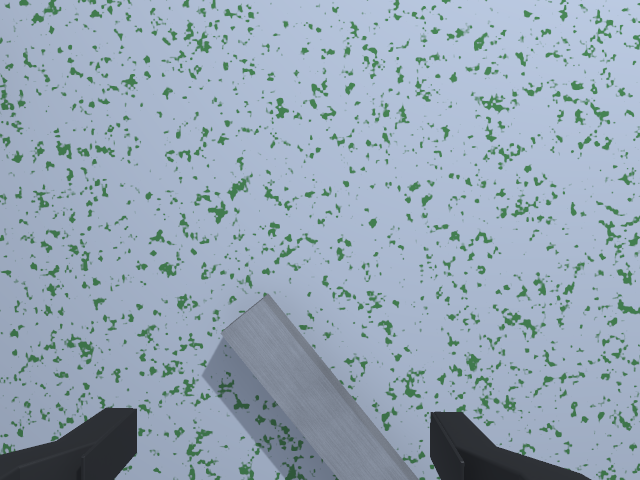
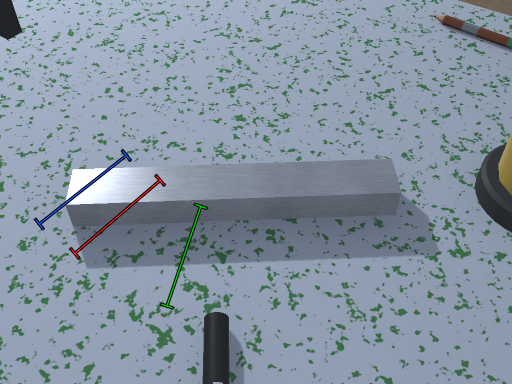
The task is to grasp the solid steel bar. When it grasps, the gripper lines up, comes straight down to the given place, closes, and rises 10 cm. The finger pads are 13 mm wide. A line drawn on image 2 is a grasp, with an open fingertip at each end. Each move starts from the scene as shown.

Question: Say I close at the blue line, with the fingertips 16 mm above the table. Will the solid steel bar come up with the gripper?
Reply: No.

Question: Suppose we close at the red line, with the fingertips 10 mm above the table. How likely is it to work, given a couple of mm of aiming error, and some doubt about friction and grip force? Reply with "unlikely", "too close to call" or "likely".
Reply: unlikely
